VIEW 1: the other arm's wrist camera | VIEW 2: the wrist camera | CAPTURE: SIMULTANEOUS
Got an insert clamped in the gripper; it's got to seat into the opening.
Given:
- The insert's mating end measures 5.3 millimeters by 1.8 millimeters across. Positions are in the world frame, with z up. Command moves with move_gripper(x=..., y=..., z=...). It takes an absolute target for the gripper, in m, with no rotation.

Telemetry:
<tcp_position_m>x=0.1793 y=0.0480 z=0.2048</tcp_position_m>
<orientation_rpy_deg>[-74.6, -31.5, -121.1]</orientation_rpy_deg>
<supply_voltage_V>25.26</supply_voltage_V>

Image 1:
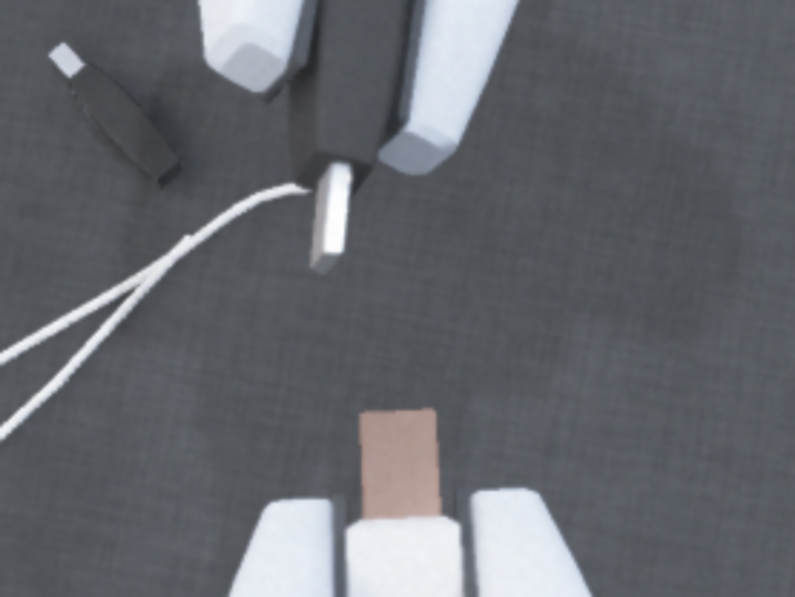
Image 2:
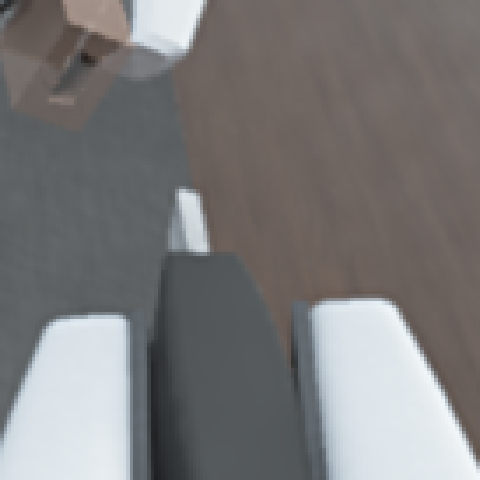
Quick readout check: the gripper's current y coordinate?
0.0480
